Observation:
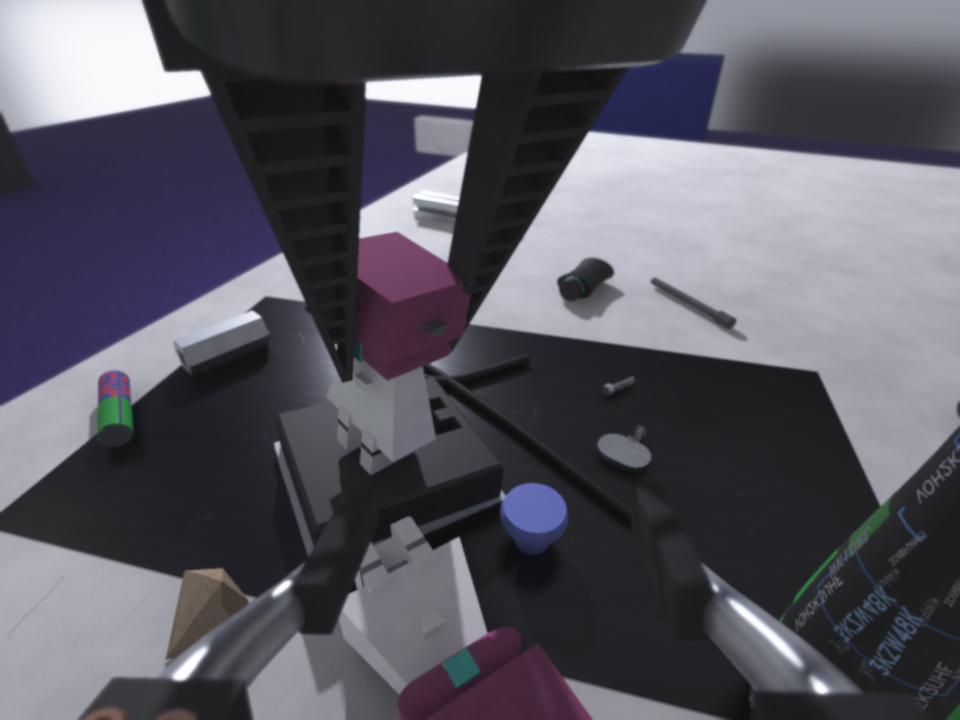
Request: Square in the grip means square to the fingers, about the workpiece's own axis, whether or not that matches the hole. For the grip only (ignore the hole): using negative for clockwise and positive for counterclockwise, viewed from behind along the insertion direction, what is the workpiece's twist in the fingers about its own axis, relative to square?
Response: 16°

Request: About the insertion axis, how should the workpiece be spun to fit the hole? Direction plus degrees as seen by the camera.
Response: CW 17°

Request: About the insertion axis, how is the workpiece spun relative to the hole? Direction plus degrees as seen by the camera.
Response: CCW 17°

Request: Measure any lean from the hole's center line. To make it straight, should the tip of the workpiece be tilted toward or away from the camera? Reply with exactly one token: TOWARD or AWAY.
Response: TOWARD

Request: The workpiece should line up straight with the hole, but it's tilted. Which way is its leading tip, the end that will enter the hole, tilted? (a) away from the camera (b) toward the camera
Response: a

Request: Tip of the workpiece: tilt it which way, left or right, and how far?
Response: 6° to the right

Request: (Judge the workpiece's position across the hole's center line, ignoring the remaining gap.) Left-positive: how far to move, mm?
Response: -22 mm

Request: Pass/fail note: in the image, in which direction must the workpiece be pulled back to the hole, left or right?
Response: Right

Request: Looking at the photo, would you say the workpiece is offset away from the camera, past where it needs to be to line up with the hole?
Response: No
